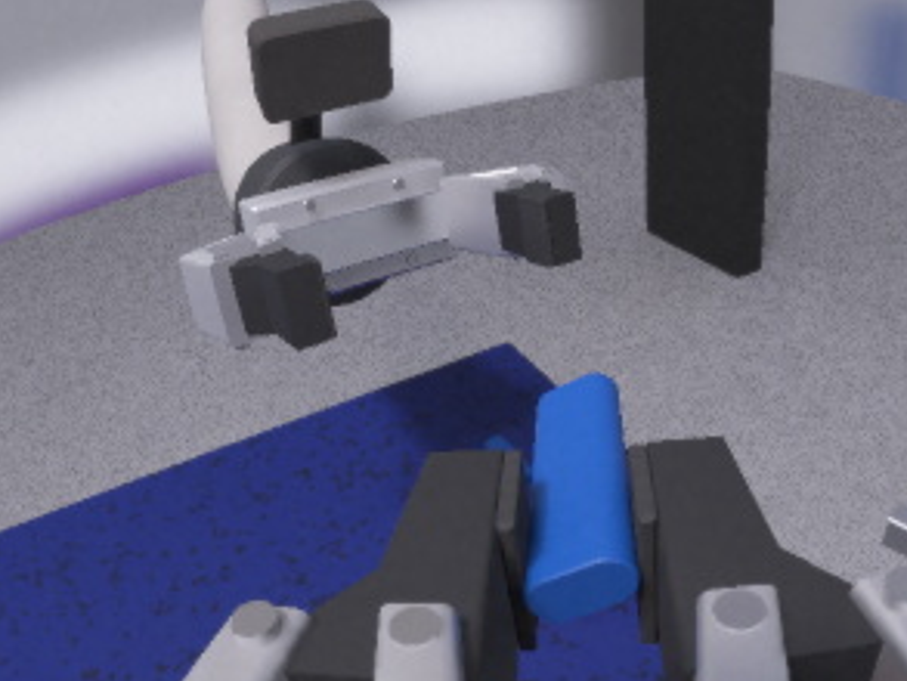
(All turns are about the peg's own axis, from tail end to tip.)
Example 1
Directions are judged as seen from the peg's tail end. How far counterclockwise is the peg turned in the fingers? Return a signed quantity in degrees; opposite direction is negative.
24

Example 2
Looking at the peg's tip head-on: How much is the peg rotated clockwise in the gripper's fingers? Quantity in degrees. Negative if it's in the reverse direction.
24

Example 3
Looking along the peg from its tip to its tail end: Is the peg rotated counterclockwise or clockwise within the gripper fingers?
clockwise
